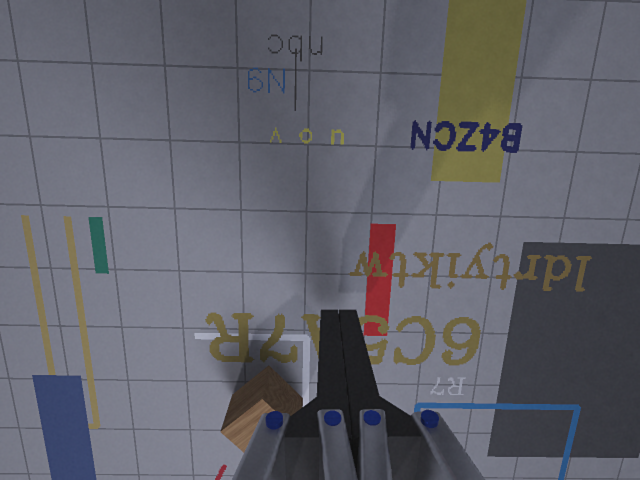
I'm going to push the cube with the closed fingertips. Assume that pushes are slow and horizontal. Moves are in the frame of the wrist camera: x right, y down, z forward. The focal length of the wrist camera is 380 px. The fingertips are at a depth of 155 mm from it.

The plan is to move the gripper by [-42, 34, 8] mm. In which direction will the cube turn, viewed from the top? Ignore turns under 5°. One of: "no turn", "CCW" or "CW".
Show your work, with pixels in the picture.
The push goes from [338, 331] to [238, 406].
In the picture, it goes mostly left.
The center of mass is at [264, 413]. Projected to the push's height, it's at [263, 419].
The push's line passes above the center of mass.
Pushing left, above the center of mass, turns it counterclockwise.
Answer: CCW
